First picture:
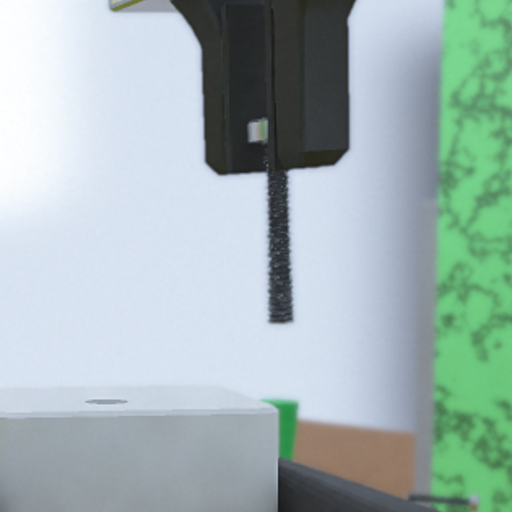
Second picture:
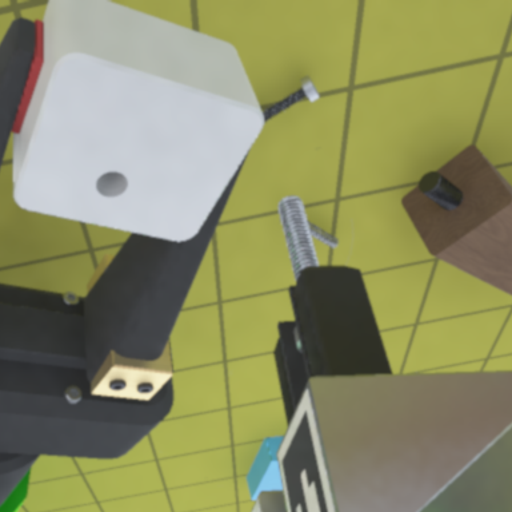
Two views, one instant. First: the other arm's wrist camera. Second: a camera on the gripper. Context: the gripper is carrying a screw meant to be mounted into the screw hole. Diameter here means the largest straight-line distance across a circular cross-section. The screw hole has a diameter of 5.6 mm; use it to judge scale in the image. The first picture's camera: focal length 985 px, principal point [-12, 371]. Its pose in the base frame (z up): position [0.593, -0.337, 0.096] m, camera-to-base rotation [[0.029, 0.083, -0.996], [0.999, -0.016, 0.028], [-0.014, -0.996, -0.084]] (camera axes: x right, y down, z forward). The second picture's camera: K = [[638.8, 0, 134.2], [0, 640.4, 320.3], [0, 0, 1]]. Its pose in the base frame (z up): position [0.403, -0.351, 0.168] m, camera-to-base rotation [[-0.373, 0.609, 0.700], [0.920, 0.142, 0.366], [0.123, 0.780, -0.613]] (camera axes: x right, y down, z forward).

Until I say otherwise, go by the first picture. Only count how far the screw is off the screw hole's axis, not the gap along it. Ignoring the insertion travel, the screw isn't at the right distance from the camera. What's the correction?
Bring it closer to the camera.
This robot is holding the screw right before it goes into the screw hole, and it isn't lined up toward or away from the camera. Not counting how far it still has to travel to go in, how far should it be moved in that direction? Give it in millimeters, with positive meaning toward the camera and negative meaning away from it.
+17.3 mm
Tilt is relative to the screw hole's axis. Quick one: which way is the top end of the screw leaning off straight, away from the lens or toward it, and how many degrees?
Toward the lens, 5.2°
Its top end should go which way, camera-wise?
Away from the camera.
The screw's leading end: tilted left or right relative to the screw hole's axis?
Right
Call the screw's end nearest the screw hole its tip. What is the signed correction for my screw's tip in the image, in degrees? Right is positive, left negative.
-2.3°
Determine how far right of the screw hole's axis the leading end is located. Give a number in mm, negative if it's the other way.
22.8
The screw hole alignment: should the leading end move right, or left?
Left
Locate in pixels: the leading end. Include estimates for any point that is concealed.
[281, 322]
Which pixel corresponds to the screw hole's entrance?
[106, 401]
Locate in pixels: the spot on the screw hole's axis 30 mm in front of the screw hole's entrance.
[105, 163]
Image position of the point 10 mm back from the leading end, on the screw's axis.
[279, 250]
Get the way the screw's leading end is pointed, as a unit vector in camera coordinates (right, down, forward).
[0.07, 0.98, 0.16]
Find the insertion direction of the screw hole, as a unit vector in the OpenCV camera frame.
[0.01, 1.00, 0.08]
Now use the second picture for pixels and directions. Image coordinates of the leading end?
[289, 203]
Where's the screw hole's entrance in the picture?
[111, 184]
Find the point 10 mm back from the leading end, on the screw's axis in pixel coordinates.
[301, 249]
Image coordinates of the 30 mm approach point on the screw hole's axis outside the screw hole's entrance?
[133, 321]
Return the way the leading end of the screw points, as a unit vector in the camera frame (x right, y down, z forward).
[-0.04, -0.82, 0.58]
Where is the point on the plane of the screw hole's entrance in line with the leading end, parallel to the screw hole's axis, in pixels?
[275, 167]
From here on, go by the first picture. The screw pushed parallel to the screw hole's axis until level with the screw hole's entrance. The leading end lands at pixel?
[280, 389]
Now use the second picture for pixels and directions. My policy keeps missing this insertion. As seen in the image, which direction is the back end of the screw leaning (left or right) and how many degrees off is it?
Left, 5.5 degrees
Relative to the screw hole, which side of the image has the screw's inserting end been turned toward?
Right
